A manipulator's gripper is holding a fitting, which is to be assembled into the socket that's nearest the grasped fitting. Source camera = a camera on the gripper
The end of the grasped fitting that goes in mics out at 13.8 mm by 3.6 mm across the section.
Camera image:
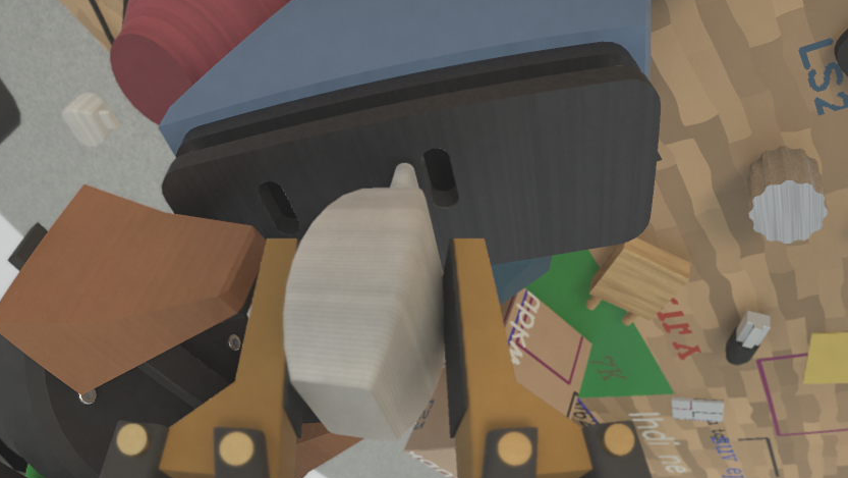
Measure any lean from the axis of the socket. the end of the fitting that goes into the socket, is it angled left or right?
right
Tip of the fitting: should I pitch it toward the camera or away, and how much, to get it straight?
Away, 2°
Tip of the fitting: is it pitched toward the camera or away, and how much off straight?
Toward, 2°
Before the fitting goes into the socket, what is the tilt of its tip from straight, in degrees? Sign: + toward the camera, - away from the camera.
+2°
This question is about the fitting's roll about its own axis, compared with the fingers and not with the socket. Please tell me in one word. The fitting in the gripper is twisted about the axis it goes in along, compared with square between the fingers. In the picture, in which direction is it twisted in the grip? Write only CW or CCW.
CCW
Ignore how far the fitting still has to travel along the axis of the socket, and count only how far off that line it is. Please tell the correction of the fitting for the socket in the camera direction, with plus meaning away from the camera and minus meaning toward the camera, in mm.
-1.2 mm
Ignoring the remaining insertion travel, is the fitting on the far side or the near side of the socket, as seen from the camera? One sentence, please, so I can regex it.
It is on the far side.
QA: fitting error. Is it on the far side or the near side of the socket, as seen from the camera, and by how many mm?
Far side, 1.2 mm
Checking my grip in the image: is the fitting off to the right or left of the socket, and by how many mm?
Left, 6.1 mm
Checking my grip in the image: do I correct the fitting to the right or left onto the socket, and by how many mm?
Right, 6.1 mm
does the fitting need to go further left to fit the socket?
no
